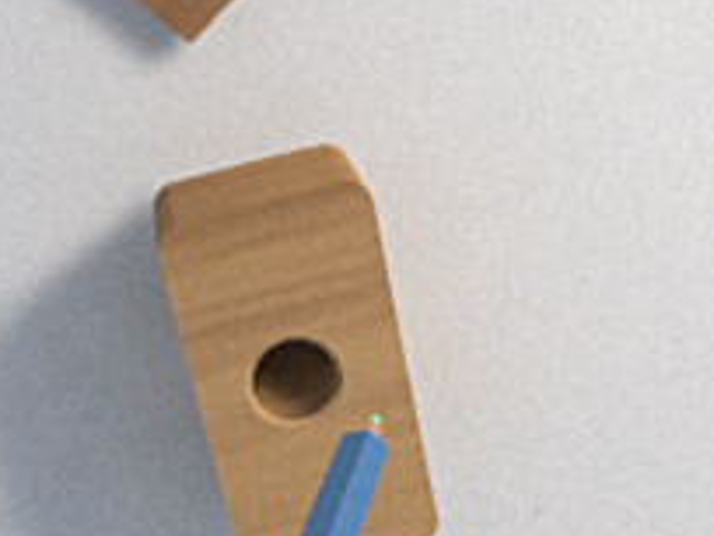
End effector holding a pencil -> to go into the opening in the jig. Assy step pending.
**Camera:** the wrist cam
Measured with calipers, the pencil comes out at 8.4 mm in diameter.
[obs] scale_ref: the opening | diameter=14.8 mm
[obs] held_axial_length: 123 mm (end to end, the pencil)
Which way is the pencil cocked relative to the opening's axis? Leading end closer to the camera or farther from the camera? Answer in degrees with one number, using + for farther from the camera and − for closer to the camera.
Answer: 6

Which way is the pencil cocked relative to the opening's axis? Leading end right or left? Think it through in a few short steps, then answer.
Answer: Leading end at (375, 418)
30 mm back along its center line: (343, 501)
If it were straight, that would be at (410, 500)
The difference has a component of 63.1 px left
At about 7.12 px/mm, that's 63.1 / 7.12 = 8.9 mm
Its back end leans asin(8.9 / 30) = 17° that way, so its leading end points right
Answer: right

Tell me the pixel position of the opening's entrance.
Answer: (294, 382)

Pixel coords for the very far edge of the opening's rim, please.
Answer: (309, 419)

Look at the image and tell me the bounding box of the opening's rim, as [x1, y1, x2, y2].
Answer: [251, 341, 338, 422]

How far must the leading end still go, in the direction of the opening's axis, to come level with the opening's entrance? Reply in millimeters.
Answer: 19.7 mm

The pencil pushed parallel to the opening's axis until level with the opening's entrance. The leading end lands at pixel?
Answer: (356, 373)
